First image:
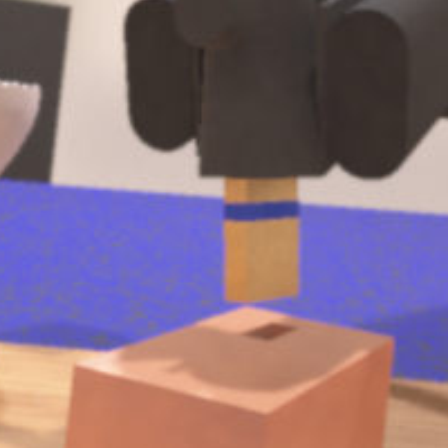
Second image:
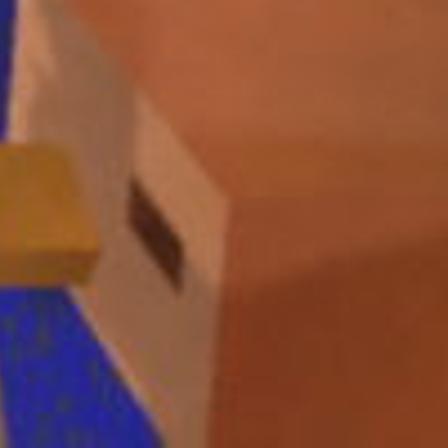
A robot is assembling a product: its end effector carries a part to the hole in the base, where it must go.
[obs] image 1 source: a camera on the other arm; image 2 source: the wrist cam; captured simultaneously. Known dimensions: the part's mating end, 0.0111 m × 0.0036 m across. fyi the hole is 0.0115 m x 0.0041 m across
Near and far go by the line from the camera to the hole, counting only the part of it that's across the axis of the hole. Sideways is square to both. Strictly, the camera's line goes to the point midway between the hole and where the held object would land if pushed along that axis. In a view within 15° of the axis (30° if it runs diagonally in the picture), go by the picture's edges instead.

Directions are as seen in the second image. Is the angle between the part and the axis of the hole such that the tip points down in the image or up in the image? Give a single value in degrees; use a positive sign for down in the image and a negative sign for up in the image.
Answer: 7
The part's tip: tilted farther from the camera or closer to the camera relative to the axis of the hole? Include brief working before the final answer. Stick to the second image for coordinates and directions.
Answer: If it were straight, the part would be seen about 71° from end-on
It's seen about 69° from end-on
Its rear end leans 71 - 69 = 2° closer to the camera, so its tip points farther from the camera
=> farther
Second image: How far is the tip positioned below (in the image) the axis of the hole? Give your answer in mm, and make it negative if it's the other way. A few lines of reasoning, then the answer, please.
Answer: Tip at (78, 214), hole at (155, 233)
Gap along the axis ≈ 4.9 mm
Pushed straight in, it lands at (138, 208)
Its miss has a component of 26.5 px up in the image
Scale that way ≈ 13.96 px/mm
Offset = 26.5 / 13.96 = 1.9 mm
=> -1.9
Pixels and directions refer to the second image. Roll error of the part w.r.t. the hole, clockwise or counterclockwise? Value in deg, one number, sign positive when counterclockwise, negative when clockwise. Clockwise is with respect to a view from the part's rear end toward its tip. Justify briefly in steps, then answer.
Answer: Across its tip, its midline runs from (72, 232) to (84, 197)
Matched to the hole, that would run from (74, 236) to (83, 193)
So it's rolled about 17° clockwise
=> -17
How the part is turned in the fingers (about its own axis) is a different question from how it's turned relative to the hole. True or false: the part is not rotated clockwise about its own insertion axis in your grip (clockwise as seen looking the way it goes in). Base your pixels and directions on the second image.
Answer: False
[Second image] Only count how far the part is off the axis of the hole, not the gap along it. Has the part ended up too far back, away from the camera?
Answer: Yes
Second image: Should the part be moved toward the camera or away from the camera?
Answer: toward the camera
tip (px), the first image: (263, 298)
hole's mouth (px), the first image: (270, 331)
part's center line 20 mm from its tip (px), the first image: (261, 145)
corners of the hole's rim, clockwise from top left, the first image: (239, 334), (271, 322), (299, 328), (268, 341)
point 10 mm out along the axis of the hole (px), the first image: (278, 256)
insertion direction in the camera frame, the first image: [-0.11, 0.99, -0.03]
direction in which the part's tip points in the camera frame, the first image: [0.00, 1.00, -0.08]
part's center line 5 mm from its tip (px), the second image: (16, 213)
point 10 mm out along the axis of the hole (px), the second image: (29, 247)
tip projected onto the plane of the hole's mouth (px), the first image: (258, 335)
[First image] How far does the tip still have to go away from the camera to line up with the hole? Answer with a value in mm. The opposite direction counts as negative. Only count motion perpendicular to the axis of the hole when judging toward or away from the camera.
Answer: 3.5
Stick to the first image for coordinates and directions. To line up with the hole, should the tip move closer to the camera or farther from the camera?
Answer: farther
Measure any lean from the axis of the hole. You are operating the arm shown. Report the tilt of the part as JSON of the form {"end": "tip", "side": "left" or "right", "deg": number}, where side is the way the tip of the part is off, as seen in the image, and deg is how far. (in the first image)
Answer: {"end": "tip", "side": "right", "deg": 7}
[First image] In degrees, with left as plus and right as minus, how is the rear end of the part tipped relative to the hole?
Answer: +7°
